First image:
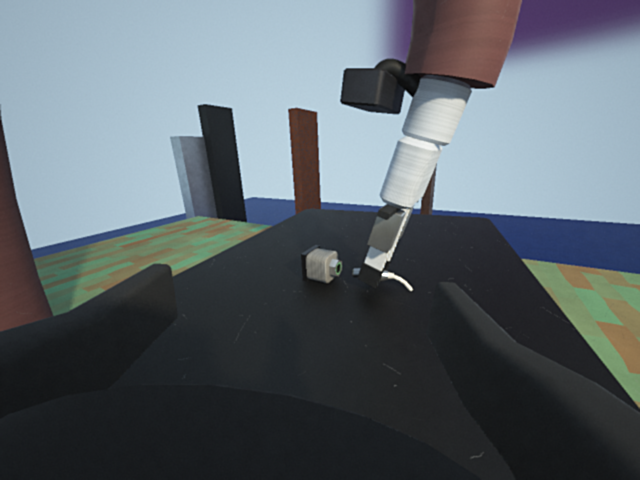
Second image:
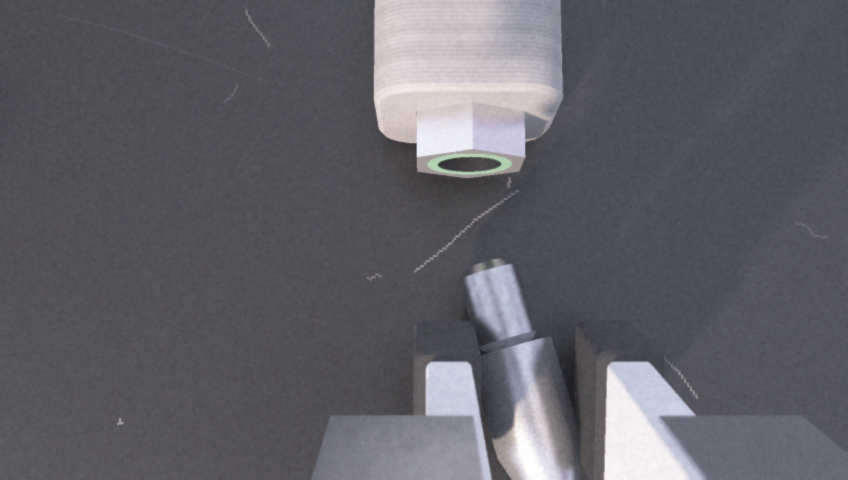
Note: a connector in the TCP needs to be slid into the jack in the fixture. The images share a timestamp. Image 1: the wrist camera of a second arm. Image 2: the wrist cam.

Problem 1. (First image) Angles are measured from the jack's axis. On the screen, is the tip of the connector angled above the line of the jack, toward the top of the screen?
No

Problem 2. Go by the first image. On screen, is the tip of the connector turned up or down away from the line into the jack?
down

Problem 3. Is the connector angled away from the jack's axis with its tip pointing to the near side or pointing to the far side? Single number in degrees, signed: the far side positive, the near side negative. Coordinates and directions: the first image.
-14

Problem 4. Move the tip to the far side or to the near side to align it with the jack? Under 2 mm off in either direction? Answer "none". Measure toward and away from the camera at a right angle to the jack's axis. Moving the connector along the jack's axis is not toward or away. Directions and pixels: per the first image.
near side

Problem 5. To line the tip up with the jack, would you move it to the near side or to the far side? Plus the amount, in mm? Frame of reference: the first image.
3.8 mm to the near side

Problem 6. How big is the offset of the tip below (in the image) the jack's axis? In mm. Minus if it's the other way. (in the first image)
1.6

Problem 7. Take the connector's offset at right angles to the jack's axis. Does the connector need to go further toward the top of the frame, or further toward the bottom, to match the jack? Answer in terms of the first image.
Further toward the top
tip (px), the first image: [352, 272]
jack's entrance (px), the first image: [338, 268]
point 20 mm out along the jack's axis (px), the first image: [355, 271]
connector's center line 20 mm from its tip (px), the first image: [371, 274]
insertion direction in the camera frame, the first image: [-0.88, -0.12, 0.47]
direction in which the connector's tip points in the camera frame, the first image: [-0.97, -0.05, 0.22]
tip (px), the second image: [485, 264]
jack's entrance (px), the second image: [469, 164]
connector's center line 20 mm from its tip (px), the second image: [520, 384]
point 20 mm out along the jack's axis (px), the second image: [470, 287]
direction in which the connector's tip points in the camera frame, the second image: [-0.27, -0.95, 0.15]
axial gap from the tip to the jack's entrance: 15.8 mm
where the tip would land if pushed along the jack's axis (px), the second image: [484, 169]
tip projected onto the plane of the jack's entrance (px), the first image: [339, 269]

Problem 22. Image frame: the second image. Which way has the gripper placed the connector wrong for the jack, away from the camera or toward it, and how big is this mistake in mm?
Away from the camera, 3.3 mm.

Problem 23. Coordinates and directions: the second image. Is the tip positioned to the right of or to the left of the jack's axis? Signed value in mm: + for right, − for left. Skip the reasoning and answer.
2.4

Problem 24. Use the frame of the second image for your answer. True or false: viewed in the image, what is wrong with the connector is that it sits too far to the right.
True
